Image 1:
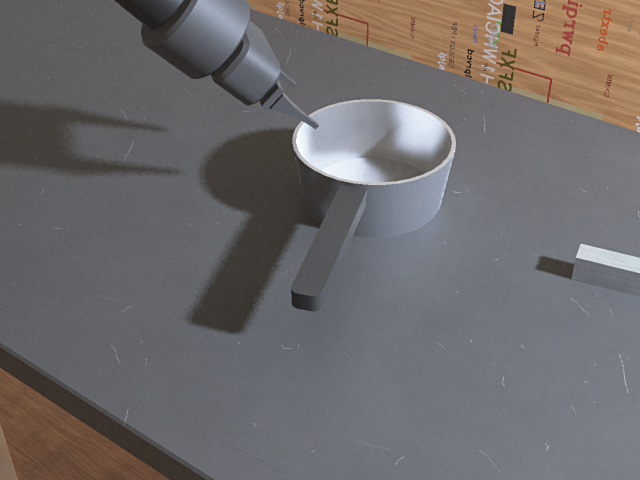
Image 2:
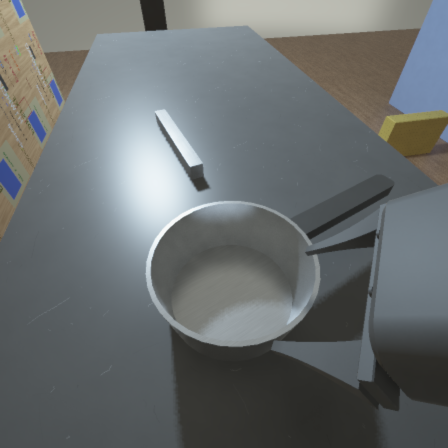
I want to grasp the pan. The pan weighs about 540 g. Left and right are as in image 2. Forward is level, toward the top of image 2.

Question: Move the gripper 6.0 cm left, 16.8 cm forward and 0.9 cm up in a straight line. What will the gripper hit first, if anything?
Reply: Nothing
